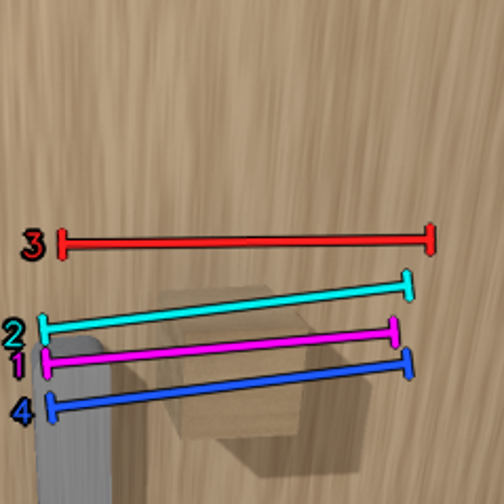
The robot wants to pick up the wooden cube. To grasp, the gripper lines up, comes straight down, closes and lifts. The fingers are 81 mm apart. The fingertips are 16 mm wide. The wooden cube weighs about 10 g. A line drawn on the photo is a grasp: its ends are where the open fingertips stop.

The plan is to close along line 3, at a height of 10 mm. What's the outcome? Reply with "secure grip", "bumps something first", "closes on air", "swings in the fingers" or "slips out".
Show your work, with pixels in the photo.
Open fingertips: [62, 244] and [430, 239]
Way in: clear.
Between the pads: nothing. They close 6 mm to the side of it.
Answer: closes on air
